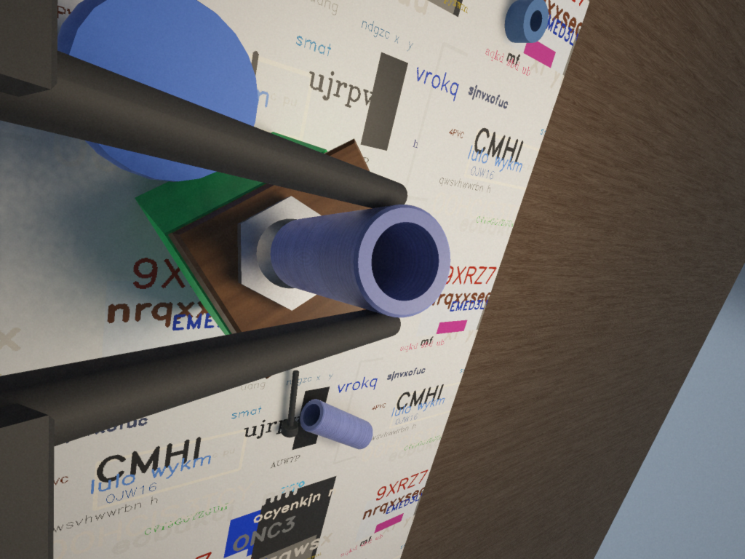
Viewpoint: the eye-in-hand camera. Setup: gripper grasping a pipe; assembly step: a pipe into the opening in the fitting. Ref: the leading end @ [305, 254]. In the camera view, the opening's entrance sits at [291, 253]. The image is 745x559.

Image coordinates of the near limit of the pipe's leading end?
[270, 251]
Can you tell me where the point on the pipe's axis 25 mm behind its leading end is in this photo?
[329, 256]
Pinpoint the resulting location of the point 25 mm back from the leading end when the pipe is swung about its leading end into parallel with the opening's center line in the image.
[329, 255]
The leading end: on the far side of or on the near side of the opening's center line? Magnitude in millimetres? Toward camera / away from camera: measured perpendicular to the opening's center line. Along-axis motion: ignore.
0 mm
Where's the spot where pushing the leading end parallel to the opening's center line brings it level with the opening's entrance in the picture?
[292, 253]
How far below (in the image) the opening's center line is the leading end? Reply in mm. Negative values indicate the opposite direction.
0
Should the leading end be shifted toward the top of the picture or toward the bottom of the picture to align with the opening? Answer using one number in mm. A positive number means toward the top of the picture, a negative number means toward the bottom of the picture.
0
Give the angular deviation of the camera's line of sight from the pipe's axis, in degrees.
19
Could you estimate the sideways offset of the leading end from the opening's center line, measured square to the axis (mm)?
1
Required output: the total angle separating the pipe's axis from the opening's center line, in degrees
0
